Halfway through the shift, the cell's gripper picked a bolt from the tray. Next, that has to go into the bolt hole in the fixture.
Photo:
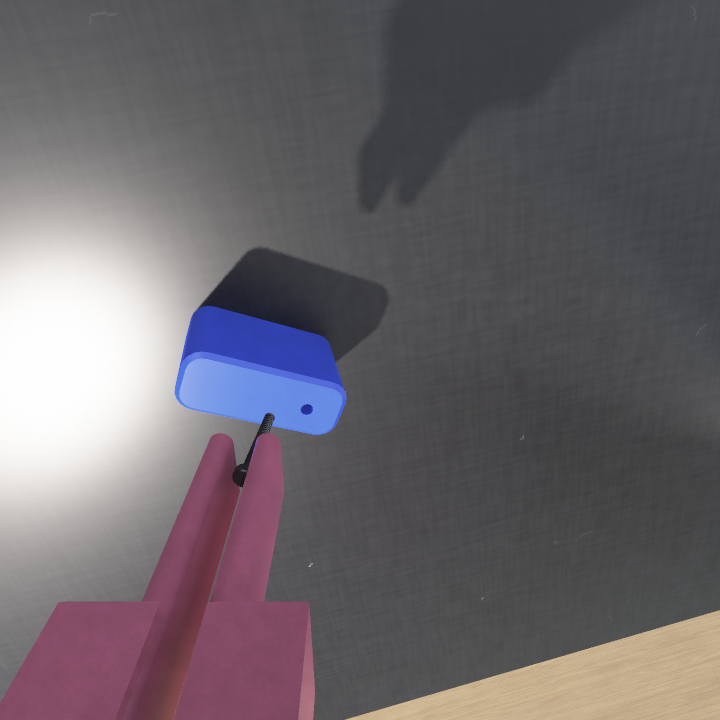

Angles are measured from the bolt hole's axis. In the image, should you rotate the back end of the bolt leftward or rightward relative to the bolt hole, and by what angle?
Rightward, 17°
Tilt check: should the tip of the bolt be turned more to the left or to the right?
left
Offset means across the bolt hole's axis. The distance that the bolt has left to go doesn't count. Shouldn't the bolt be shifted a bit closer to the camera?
No
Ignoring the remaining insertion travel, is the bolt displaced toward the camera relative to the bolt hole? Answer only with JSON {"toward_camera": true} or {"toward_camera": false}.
{"toward_camera": true}
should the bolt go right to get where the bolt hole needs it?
yes
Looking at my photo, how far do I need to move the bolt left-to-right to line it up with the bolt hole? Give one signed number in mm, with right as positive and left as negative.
+11.5 mm
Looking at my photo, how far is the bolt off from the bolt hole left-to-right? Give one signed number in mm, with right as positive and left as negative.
-11.5 mm
